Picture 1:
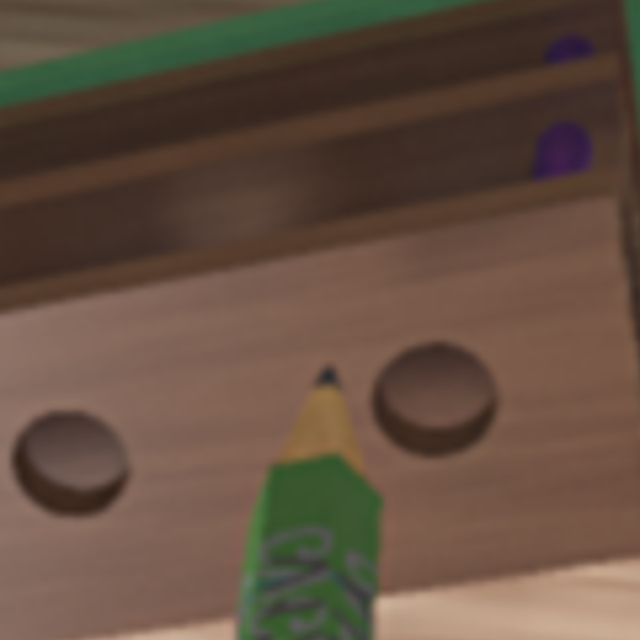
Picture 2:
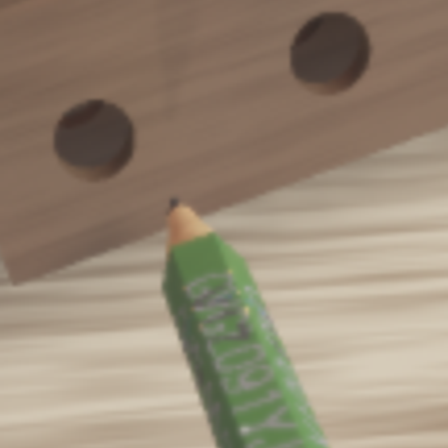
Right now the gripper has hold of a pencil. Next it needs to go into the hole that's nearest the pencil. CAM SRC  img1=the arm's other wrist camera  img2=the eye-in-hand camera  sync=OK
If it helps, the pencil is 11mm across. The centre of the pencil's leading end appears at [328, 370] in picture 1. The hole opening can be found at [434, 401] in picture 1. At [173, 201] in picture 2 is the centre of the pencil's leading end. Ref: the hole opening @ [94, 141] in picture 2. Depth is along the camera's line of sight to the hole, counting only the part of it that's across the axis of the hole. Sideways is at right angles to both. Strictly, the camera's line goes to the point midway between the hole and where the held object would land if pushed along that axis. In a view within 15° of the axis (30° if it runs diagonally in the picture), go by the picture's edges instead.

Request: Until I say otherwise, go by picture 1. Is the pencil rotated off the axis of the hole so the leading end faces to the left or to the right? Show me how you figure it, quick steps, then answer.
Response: Leading end at [328, 370]
30 mm back along its center line: [312, 547]
If it were straight, that would be at [294, 554]
The difference has a component of 16.6 px to the right
At about 12.69 px/mm, that's 16.6 / 12.69 = 1.3 mm
Its back end leans asin(1.3 / 30) = 2° that way, so its leading end points to the left
Answer: left
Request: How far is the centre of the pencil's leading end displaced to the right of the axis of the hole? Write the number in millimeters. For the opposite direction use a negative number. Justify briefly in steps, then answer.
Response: Leading end at [328, 370], hole at [434, 401]
Gap along the axis ≈ 8.1 mm
Pushed straight in, it lands at [337, 326]
Its miss has a component of 108.2 px to the left
Scale that way ≈ 11.26 px/mm
Offset = 108.2 / 11.26 = 9.6 mm
Answer: -9.6
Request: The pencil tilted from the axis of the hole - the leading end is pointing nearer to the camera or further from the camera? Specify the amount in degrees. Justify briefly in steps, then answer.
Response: Leading end at [328, 370]
30 mm back along its center line: [312, 547]
If it were straight, that would be at [294, 554]
The difference has a component of 8.9 px nearer to the camera
At about 11.16 px/mm, that's 8.9 / 11.16 = 0.8 mm
Its back end leans asin(0.8 / 30) = 2° that way, so its leading end points further from the camera
Answer: 2° further
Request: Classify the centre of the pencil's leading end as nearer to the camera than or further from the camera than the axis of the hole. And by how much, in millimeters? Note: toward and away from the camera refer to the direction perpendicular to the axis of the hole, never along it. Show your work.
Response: Picture 1: leading end at [328, 370], hole at [434, 401]
Picture 2: leading end at [173, 201], hole at [94, 141]
Let g be the gap along the axis, d the offset away from picture 1's camera, and s the offset to the right in picture 1
s ≈ -9.6 mm
In picture 1 it looks -1.7 mm out along the axis: 0.47 g + 0.88 d + 0.03 s = -1.7
In picture 2 it looks 11.7 mm out along the axis: 0.34 g - 0.85 d - 0.41 s = 11.7
Solving: g = 8.1 mm, d = -5.9 mm
Answer: 5.9 mm nearer
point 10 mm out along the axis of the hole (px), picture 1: [427, 457]
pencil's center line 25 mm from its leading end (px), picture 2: [203, 275]
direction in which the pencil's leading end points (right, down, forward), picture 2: [-0.15, -0.56, 0.81]
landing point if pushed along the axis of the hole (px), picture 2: [162, 181]
